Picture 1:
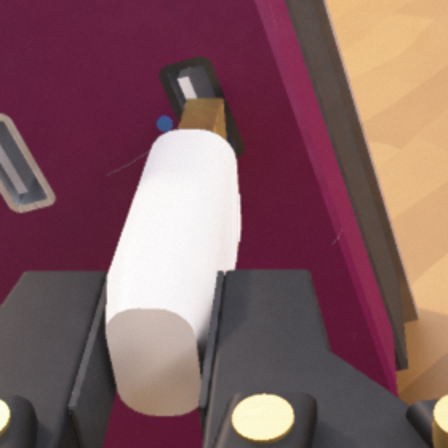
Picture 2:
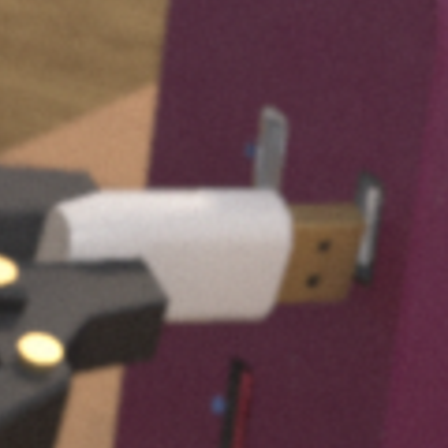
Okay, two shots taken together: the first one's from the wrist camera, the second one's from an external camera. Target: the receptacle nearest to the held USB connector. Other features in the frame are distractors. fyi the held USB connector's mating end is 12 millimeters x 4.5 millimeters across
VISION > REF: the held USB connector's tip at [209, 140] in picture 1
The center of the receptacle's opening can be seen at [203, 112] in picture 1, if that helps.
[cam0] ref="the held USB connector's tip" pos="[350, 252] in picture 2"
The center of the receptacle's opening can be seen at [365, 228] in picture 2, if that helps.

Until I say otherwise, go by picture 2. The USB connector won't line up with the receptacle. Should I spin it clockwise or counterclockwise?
Spin it 16° counterclockwise.
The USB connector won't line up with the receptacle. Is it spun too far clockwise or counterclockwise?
It's spun 16° too far clockwise.
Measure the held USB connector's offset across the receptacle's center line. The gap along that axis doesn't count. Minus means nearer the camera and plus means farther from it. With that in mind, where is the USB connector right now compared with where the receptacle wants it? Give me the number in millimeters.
+1.3 mm
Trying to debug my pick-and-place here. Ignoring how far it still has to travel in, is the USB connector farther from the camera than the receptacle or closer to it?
Farther
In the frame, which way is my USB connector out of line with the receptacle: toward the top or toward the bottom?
bottom
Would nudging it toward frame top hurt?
No
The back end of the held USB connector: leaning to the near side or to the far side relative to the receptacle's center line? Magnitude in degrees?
0 degrees
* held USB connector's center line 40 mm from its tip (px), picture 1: [158, 351]
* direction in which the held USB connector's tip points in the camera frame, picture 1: [0.01, -0.63, 0.78]
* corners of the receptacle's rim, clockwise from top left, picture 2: [362, 176], [380, 188], [368, 280], [350, 268]
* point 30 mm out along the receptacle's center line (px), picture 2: [155, 237]
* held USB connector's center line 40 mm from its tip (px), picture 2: [65, 259]
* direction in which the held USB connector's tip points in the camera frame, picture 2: [0.88, 0.07, 0.47]
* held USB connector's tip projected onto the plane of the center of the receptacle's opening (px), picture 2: [361, 251]
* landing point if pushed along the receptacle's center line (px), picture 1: [210, 134]
